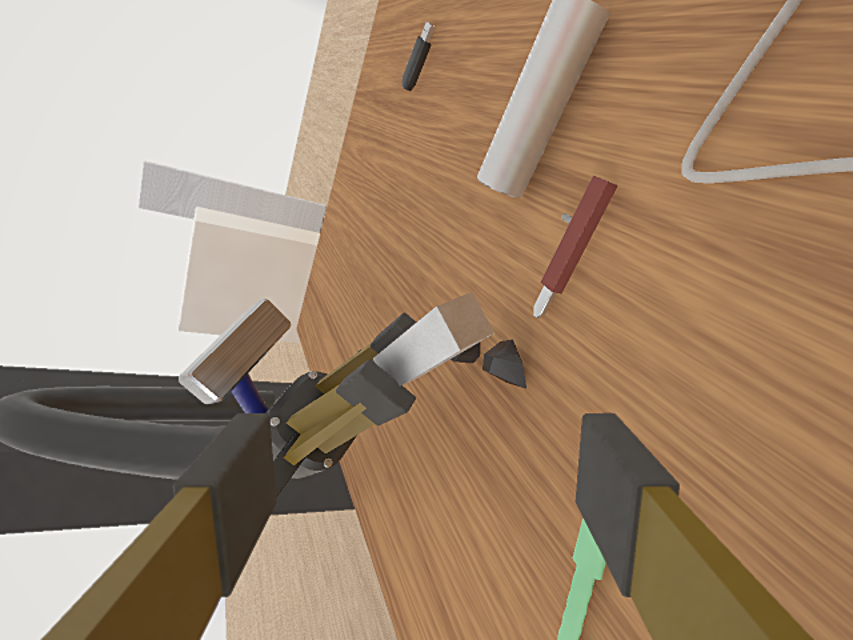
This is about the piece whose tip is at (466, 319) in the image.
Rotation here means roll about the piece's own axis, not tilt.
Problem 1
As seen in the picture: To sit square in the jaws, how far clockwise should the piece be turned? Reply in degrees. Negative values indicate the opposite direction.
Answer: -26
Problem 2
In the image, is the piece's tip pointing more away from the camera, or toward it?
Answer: Toward
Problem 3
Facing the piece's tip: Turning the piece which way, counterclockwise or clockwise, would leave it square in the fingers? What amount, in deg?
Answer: Counterclockwise, 26°
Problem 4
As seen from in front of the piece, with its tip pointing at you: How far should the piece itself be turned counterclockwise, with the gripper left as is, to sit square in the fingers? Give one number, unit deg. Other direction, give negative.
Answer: 26
